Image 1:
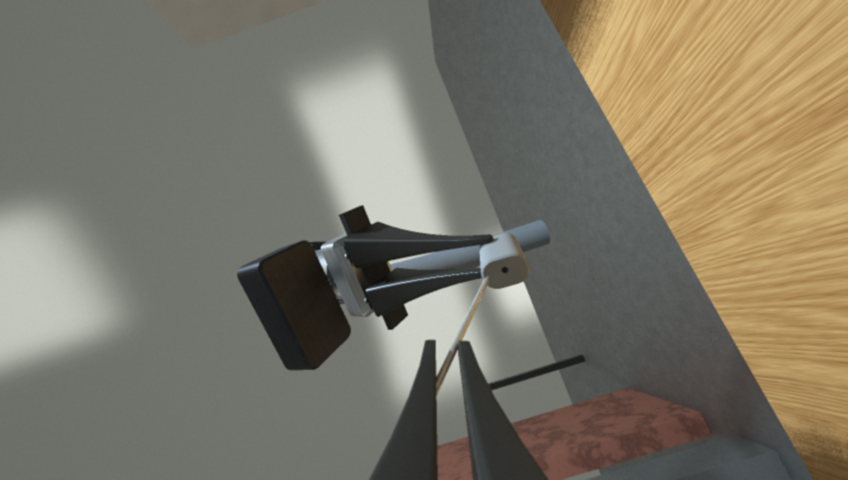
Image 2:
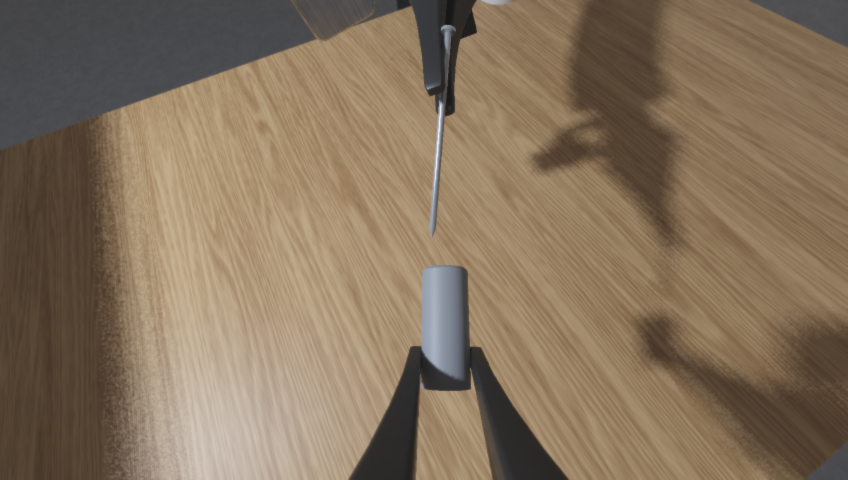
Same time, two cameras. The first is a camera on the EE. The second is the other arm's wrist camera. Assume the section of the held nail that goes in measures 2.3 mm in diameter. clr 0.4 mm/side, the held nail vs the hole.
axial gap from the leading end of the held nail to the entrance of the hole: 9.9 mm
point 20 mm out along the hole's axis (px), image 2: (441, 216)
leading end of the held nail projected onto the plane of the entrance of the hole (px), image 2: (431, 266)
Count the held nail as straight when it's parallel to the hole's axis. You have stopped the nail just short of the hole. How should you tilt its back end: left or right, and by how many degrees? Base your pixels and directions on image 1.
Right, 18°
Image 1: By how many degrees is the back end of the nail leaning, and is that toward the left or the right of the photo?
18°, toward the left.
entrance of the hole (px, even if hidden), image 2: (441, 271)
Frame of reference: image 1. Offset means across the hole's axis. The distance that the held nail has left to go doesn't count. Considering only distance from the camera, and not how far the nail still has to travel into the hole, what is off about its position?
It is too close to the camera
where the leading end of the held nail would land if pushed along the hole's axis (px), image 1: (487, 267)
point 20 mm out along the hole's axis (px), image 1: (509, 289)
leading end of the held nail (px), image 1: (488, 276)
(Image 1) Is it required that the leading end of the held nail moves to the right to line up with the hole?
yes
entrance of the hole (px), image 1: (504, 270)
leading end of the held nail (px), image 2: (431, 237)
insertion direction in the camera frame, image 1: [0.14, -0.28, 0.95]
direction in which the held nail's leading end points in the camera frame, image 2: [-0.08, 1.00, 0.02]
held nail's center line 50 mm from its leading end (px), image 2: (443, 85)
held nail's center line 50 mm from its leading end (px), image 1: (447, 363)
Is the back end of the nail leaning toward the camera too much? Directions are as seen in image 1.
No
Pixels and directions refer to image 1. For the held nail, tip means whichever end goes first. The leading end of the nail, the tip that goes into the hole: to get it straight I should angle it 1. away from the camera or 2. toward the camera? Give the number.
1
